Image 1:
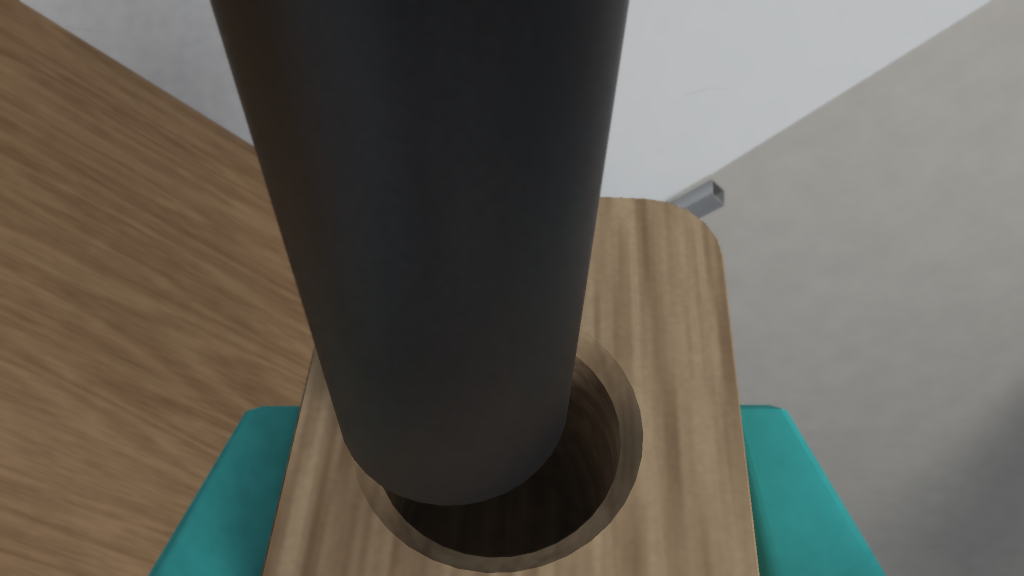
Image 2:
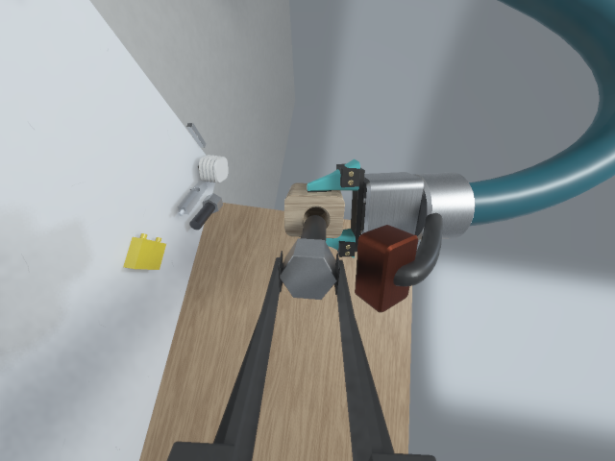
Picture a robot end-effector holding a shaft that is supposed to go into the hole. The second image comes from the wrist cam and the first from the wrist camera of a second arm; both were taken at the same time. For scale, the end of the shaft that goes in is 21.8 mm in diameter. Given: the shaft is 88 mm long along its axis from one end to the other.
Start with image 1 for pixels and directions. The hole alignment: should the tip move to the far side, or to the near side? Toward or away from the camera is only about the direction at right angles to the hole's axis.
Near side

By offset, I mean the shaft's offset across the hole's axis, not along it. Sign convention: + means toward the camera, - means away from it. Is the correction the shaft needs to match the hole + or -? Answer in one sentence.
The correction is +.

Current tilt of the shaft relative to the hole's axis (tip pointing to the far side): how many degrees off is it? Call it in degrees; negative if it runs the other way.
-2

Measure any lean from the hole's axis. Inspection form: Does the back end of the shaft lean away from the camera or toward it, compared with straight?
The back end leans 2° away from the camera.

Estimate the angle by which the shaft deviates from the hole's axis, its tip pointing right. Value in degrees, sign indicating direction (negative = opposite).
-1
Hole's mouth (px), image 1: (497, 425)
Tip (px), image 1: (453, 396)
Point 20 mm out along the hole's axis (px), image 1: (493, 315)
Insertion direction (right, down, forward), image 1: [0.00, 0.58, 0.81]
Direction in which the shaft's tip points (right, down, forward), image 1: [-0.02, 0.61, 0.79]
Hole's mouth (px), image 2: (315, 219)
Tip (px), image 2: (315, 225)
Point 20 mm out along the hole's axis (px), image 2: (315, 227)
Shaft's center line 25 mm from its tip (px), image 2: (313, 236)
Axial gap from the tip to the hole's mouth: 5.3 mm
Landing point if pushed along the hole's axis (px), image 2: (315, 223)
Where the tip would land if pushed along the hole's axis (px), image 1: (456, 421)
